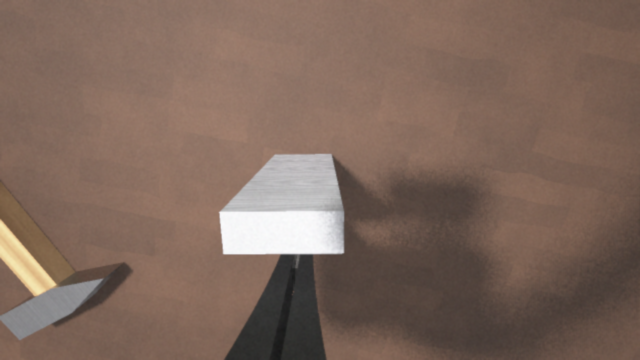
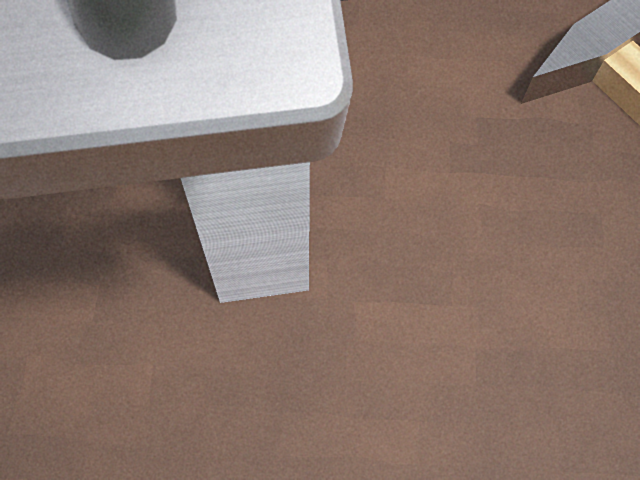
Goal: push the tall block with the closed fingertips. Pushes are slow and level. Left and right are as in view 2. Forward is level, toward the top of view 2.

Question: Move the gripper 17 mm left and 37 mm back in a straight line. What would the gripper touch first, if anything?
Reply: The tall block
